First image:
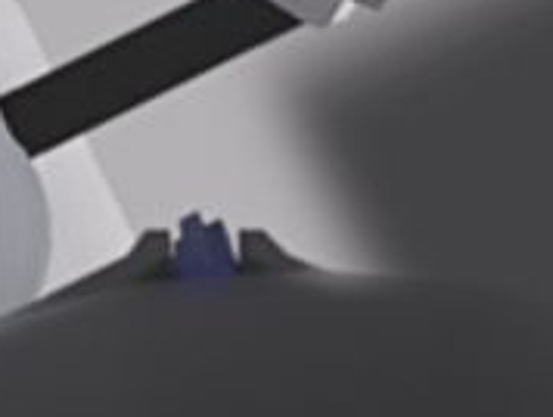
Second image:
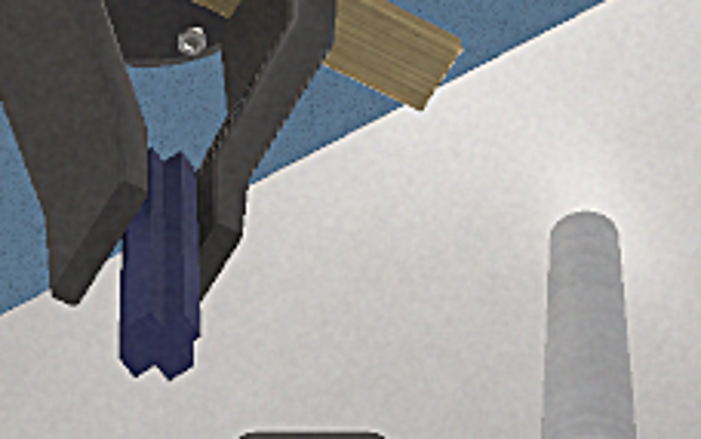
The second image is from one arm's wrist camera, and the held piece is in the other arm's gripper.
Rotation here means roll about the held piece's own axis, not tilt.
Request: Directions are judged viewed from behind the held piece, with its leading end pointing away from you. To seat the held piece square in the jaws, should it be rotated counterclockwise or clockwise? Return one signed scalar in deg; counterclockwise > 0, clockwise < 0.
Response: -27
